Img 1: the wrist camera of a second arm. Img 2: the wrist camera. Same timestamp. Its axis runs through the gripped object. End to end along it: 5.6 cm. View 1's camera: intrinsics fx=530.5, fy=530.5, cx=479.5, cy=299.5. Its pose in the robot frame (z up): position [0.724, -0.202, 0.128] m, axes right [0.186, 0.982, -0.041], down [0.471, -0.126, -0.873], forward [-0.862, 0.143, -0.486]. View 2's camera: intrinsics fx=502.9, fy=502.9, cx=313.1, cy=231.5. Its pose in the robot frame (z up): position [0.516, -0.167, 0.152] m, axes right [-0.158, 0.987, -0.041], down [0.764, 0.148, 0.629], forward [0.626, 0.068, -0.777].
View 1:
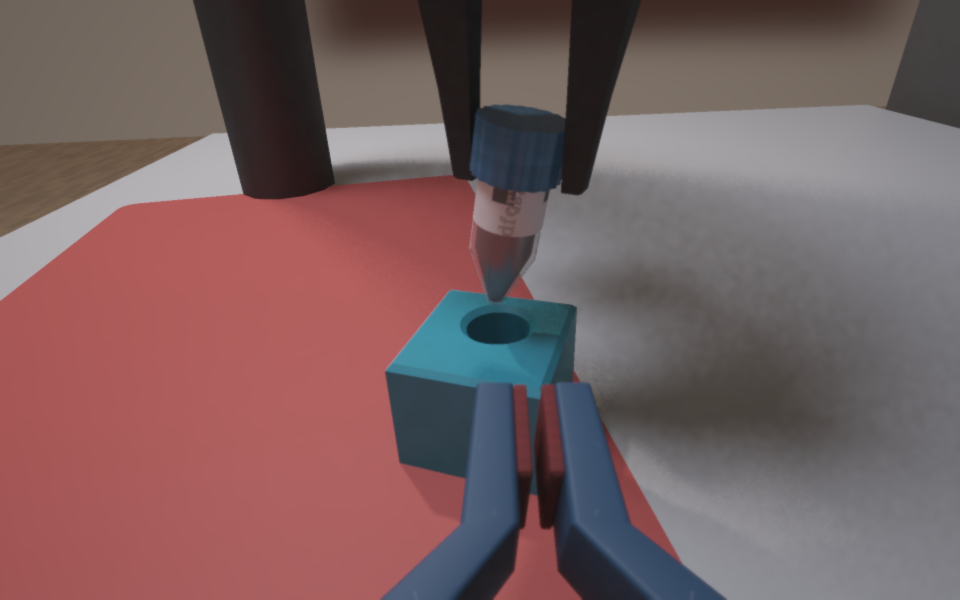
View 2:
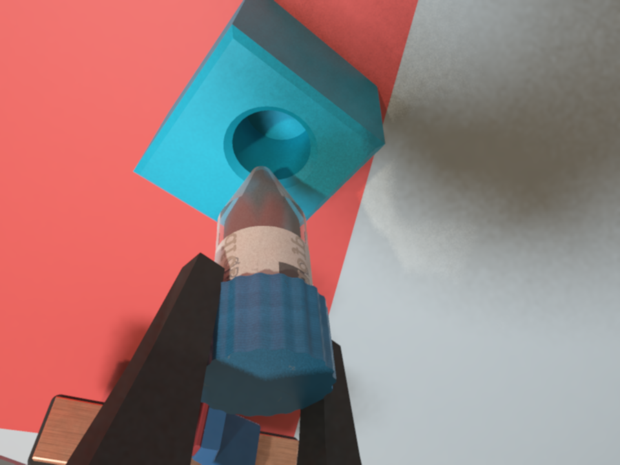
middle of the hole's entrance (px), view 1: [498, 323]
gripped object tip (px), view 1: [494, 300]
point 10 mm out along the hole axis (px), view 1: [497, 295]
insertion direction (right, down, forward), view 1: [0.04, 0.87, 0.49]
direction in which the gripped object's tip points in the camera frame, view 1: [-0.12, 0.82, 0.55]
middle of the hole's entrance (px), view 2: [270, 150]
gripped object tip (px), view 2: [261, 174]
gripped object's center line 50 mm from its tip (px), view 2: [264, 356]
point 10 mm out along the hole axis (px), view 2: [266, 171]
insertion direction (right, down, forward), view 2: [0.04, -0.63, 0.78]
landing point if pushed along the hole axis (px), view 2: [265, 154]
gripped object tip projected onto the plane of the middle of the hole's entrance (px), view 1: [495, 326]
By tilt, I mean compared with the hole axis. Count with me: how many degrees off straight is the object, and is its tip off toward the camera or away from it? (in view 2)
6 degrees, toward the camera.
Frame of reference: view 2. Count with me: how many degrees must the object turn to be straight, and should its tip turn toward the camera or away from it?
6 degrees, away from the camera.
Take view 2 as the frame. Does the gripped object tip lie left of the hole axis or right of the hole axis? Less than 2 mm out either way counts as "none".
none
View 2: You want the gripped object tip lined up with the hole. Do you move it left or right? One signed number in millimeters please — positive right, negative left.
1.0
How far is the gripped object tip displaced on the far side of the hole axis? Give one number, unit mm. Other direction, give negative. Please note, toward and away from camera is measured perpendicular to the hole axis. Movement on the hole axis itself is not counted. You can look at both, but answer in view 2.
1.6
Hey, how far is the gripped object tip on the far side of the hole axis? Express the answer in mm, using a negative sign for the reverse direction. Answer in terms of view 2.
1.6
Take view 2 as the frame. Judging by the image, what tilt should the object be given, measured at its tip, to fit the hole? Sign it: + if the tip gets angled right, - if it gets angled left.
9°
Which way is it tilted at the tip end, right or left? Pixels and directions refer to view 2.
left
